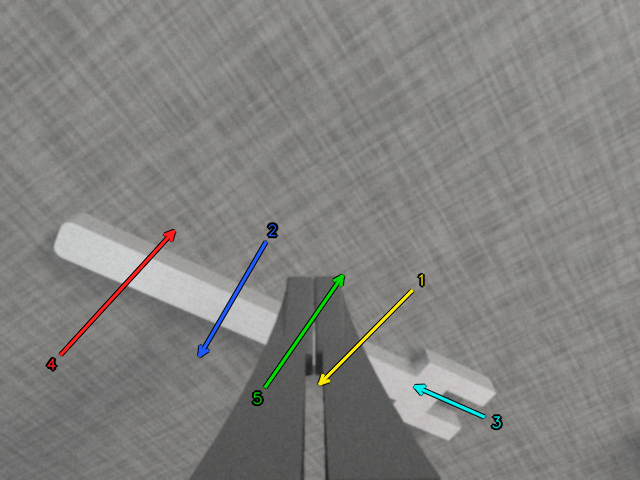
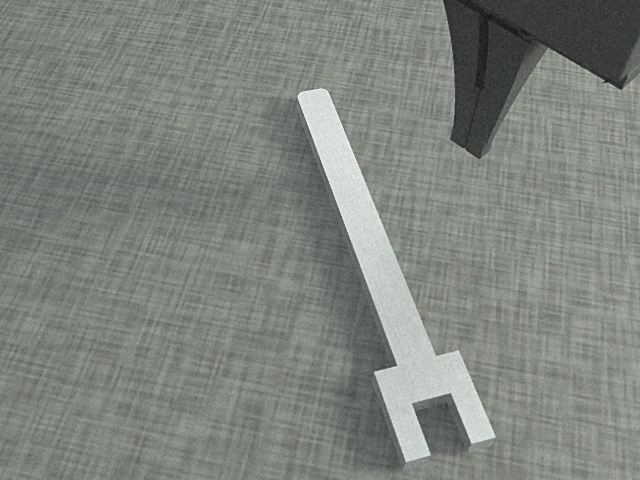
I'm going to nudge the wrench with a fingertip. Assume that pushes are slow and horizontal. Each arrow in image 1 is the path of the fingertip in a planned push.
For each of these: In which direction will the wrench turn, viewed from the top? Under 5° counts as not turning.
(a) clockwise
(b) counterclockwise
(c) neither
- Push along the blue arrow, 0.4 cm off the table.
b
